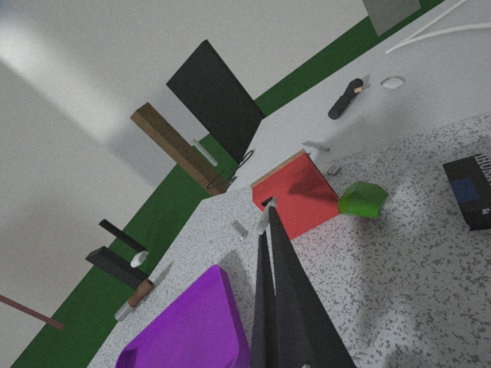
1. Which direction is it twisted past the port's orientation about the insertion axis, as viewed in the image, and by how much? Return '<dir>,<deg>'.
counterclockwise,28.7
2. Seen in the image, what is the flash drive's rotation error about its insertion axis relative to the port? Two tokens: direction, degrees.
anticlockwise 28.7
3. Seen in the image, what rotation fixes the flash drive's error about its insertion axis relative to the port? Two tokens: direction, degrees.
clockwise 28.7
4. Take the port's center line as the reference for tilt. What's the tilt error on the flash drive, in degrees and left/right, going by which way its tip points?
15.8° right
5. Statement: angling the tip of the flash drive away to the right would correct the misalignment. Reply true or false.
false
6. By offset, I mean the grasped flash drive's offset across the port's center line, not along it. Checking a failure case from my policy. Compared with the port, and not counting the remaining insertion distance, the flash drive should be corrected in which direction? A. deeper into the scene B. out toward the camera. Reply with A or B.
A
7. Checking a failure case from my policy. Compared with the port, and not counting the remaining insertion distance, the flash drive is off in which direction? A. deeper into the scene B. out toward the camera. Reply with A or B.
B
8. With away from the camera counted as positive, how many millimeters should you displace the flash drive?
13.6 mm
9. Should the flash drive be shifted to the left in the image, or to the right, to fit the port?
It should be shifted to the left.
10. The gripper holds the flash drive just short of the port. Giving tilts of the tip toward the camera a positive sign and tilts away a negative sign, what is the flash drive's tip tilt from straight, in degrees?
-9.5°
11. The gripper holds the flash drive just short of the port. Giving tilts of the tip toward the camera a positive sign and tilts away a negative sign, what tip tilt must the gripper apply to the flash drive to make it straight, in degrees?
+9.5°
